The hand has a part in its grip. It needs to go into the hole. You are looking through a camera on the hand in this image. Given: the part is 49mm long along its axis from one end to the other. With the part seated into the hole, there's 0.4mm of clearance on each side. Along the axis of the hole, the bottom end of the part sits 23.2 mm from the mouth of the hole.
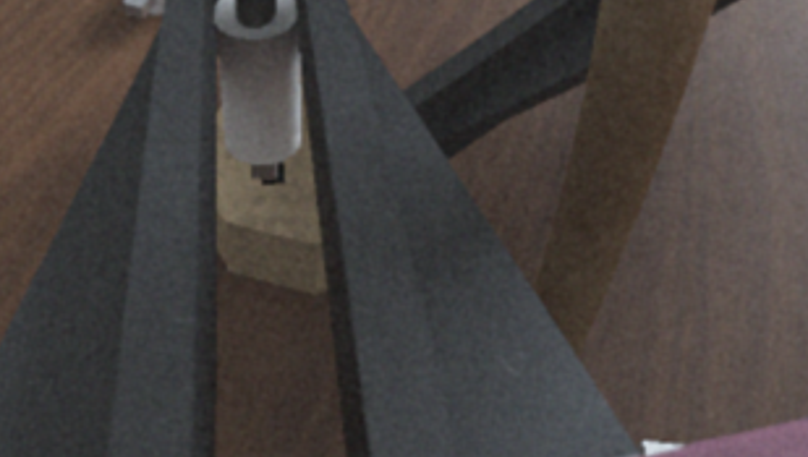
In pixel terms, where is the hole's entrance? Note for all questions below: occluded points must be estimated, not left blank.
(272, 172)
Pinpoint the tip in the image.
(265, 168)
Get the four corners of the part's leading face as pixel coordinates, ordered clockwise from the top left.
(254, 156), (278, 156), (276, 180), (251, 179)
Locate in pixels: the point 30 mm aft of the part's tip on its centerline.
(255, 5)
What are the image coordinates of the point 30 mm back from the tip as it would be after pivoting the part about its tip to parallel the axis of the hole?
(257, 15)
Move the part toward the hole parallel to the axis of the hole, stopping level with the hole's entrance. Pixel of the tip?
(269, 257)
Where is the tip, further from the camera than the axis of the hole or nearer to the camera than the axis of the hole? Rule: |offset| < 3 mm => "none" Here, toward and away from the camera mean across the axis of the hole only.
nearer
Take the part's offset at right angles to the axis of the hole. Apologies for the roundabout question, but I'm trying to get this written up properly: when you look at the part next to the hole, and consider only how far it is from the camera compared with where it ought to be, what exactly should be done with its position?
Move it farther from the camera
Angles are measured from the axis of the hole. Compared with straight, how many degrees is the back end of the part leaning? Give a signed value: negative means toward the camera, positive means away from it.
+4.1°
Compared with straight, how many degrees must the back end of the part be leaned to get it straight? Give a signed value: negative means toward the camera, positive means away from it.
-4.1°
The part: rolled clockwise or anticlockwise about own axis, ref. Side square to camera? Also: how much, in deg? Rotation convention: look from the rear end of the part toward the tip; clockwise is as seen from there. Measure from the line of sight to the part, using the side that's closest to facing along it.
Unclear from this view: somewhere between 15.0° clockwise and 15.0° anticlockwise. I'd look again from closer, or from another side.
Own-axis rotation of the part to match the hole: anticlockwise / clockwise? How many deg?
Unclear from this view: somewhere between 19.0° clockwise and 11.0° anticlockwise. I'd look again from closer, or from another side.
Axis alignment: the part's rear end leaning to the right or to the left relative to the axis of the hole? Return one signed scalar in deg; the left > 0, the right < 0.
0.3
